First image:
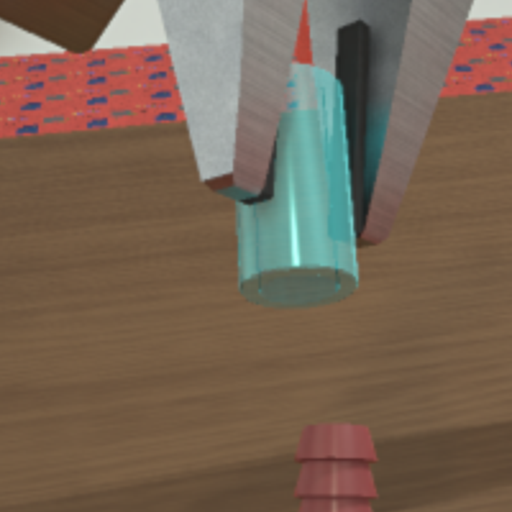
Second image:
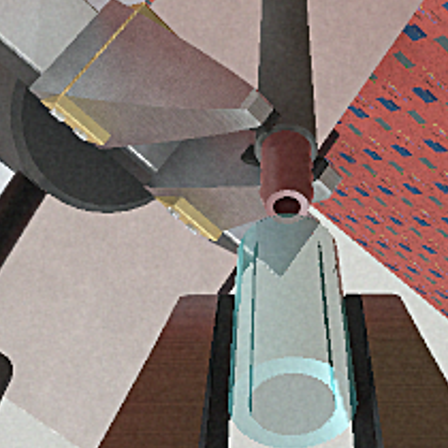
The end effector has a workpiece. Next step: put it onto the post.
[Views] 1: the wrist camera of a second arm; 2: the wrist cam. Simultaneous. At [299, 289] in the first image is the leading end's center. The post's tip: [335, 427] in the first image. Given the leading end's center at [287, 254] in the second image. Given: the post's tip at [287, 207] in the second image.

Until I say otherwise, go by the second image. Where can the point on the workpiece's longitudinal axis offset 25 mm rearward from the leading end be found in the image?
[291, 374]
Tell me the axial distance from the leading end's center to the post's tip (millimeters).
19.1 mm
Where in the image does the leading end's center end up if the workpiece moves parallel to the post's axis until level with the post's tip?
[286, 179]
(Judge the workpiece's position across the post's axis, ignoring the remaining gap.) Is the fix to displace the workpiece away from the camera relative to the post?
Yes
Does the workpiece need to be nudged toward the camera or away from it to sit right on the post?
Away from it
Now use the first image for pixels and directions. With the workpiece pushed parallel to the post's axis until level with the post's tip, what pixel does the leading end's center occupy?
[296, 431]
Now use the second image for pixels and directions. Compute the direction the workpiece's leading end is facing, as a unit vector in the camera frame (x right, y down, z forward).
[-0.02, -0.45, 0.89]
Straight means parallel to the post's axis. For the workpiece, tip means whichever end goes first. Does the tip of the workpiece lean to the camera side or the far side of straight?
It leans to the far side, by 6°.
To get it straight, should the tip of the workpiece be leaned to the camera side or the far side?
Lean it 6° to the camera side.
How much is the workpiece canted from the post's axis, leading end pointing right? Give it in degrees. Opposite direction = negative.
-1
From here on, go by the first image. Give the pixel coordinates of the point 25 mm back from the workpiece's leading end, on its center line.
[288, 125]
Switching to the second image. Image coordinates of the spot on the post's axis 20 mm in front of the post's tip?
[288, 287]
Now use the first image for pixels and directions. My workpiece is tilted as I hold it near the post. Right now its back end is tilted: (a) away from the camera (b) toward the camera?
a
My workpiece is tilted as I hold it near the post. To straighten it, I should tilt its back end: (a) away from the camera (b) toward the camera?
b
